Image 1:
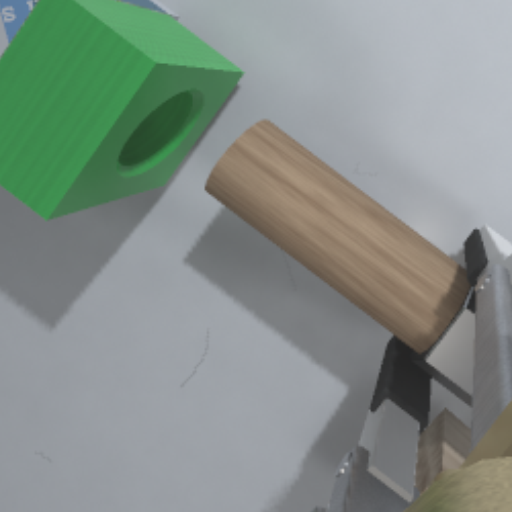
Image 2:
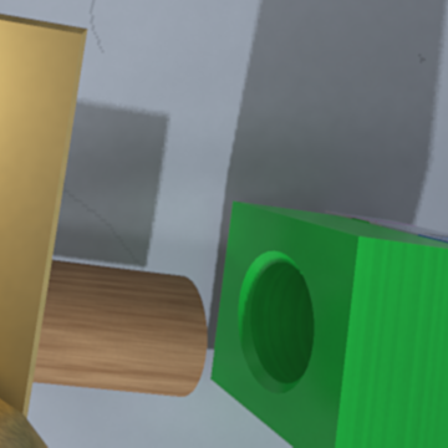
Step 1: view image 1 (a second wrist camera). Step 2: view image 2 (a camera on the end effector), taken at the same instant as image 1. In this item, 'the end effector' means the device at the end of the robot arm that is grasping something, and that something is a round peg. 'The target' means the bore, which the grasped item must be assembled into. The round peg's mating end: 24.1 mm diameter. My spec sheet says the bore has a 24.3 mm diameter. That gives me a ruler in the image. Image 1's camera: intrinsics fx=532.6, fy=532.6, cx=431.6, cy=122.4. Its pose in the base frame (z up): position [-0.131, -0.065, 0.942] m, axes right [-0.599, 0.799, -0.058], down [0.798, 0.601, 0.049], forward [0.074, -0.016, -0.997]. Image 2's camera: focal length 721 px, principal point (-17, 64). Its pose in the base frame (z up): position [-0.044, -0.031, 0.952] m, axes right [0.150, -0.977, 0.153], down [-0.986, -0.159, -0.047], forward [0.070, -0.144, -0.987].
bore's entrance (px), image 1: (163, 133)
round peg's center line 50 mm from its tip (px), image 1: (389, 270)
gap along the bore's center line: 18 mm
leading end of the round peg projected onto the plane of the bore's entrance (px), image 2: (260, 343)
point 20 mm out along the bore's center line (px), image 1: (224, 179)
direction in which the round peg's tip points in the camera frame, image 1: [-0.80, -0.60, 0.02]
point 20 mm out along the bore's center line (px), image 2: (183, 309)
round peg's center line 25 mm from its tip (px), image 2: (66, 321)
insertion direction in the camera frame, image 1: [-0.80, -0.60, 0.02]
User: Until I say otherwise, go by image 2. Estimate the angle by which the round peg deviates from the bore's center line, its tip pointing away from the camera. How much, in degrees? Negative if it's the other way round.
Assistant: 0
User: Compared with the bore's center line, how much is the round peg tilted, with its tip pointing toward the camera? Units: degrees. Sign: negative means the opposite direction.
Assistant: 0
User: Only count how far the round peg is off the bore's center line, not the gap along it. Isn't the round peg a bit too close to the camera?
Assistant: No
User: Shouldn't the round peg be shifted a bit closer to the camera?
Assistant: Yes
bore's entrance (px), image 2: (272, 319)
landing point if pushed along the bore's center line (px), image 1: (183, 113)
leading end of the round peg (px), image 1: (238, 155)
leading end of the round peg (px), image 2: (180, 334)
